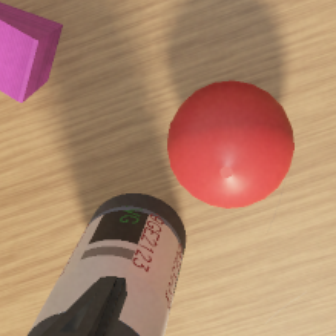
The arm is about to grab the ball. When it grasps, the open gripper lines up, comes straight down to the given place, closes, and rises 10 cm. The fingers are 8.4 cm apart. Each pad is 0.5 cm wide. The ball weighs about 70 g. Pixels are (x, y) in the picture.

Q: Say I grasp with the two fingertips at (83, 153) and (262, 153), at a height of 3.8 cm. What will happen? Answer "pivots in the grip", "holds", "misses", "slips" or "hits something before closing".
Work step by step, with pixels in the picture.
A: Way in: a finger hits the ball at (263, 168).
Answer: hits something before closing
